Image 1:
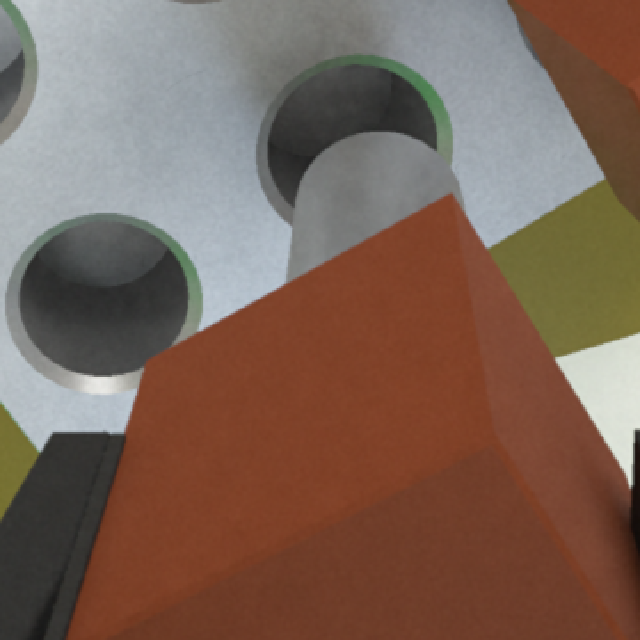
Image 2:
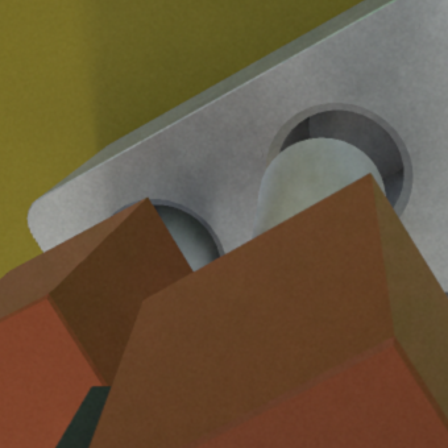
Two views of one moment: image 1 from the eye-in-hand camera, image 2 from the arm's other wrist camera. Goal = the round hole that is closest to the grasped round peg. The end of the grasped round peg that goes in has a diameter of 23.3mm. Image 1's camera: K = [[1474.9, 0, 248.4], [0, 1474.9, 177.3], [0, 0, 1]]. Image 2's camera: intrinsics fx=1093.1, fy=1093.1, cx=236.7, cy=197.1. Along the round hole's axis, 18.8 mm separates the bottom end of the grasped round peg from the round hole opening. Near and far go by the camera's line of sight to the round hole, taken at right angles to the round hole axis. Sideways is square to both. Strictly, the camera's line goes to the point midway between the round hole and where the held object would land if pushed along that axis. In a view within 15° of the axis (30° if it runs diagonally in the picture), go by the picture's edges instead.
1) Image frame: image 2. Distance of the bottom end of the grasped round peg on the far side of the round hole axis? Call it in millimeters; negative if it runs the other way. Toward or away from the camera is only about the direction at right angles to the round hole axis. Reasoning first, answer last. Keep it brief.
Image 2: leading end at x=321, y=194, round hole at x=338, y=175
Image 1: leading end at x=378, y=206, round hole at x=355, y=151
Let g be the gap along the axis, d the offset away from image 2's camera, and s the offset to the right in image 2
s ≈ -0.9 mm
In image 2 it looks 4.7 mm out along the axis: 0.34 g + 0.94 d + 0.01 s = 4.7
In image 1 it looks 8.3 mm out along the axis: 0.35 g - 0.54 d - 0.76 s = 8.3
Solving: g = 18.9 mm, d = -1.8 mm
So: -1.8
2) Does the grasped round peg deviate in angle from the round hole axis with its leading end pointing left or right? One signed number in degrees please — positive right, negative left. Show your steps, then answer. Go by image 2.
Leading end at x=321, y=194
50 mm back along its center line: x=322, y=306
If it were straight, that would be at x=261, y=302
The difference has a component of 55.4 px right
At about 6.94 px/mm, that's 55.4 / 6.94 = 8.0 mm
Its back end leans asin(8.0 / 50) = 9° that way, so its leading end points left
So: -9
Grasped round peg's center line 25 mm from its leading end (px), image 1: x=381, y=276
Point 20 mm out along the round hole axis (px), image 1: x=380, y=196
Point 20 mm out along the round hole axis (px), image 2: x=320, y=206
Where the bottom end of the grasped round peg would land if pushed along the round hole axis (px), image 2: x=337, y=165
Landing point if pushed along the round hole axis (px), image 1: x=355, y=164
